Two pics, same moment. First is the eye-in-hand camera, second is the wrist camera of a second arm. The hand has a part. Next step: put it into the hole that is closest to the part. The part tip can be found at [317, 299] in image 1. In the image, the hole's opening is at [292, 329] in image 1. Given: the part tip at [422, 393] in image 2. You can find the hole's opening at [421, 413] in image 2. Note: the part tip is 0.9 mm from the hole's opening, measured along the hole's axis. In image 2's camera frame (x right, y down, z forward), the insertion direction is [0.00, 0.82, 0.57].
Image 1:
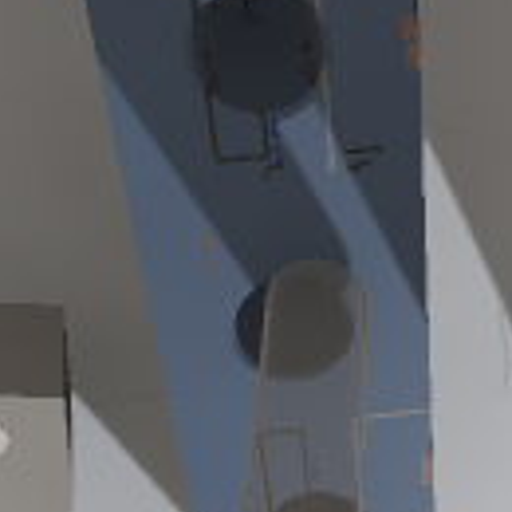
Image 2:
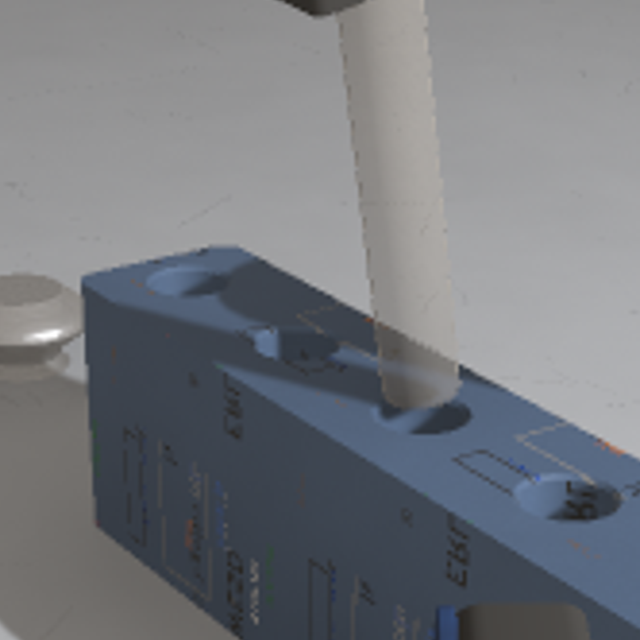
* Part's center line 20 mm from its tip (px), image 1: [310, 402]
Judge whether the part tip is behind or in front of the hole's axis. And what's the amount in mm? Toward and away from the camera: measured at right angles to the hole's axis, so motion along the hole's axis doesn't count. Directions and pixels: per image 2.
Behind, 5.5 mm
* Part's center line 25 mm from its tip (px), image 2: [404, 232]
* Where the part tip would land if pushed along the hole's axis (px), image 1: [316, 295]
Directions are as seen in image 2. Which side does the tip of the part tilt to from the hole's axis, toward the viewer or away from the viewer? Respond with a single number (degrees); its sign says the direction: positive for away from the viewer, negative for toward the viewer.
2
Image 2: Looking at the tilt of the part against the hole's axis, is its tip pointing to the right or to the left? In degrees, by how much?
Right, 8°
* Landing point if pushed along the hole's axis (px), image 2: [421, 399]
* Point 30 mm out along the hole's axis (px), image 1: [318, 500]
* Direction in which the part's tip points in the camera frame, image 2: [0.15, 0.80, 0.59]
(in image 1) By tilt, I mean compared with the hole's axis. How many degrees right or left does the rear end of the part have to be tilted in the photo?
8° right.
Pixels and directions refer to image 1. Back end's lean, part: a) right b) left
b
